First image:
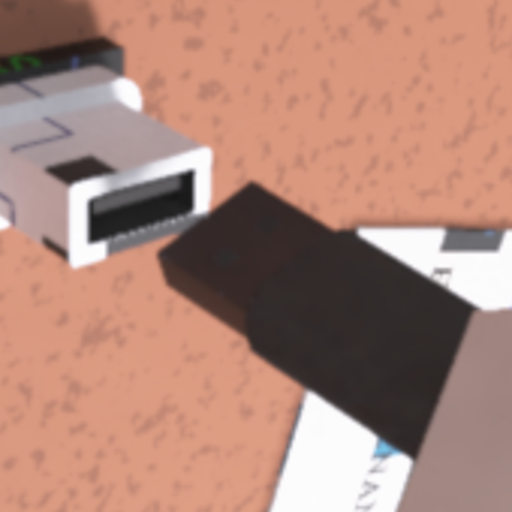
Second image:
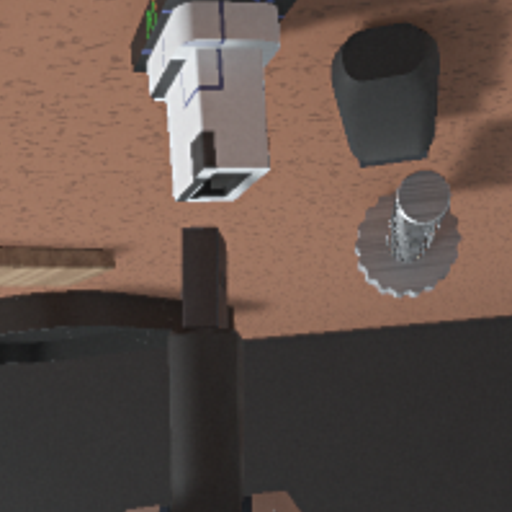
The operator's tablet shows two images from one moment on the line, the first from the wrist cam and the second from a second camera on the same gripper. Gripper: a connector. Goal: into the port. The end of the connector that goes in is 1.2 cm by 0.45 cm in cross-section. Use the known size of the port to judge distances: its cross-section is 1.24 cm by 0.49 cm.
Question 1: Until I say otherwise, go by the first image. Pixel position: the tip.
(208,231)
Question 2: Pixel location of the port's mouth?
(142,206)
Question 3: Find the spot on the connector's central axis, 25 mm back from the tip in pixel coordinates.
(408,358)
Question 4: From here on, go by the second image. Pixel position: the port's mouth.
(219,185)
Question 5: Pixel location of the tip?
(204,234)
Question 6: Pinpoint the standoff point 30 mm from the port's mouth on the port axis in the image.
(238,434)
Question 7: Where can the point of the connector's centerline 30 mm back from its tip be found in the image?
(208,474)
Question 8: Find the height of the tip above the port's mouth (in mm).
5.0 mm
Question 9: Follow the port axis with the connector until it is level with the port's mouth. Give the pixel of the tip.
(201,193)
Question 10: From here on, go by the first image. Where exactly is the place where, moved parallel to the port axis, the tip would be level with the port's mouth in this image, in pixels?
(172,210)
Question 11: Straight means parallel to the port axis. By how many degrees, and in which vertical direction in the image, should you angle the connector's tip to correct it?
1.6° down
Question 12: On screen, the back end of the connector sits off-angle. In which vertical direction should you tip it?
Up
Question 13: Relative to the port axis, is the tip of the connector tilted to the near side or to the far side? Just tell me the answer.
Near side
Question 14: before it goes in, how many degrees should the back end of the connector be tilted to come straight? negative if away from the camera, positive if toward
+3.4°
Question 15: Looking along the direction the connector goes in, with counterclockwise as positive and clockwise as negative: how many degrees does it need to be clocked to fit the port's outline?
-21.2°
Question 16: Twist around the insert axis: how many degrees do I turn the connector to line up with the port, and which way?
21.2°, clockwise
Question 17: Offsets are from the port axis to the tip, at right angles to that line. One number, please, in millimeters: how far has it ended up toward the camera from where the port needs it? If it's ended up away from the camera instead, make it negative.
-3.6 mm
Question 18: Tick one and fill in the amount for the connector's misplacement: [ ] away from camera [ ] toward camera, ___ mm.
Away from camera, 3.6 mm
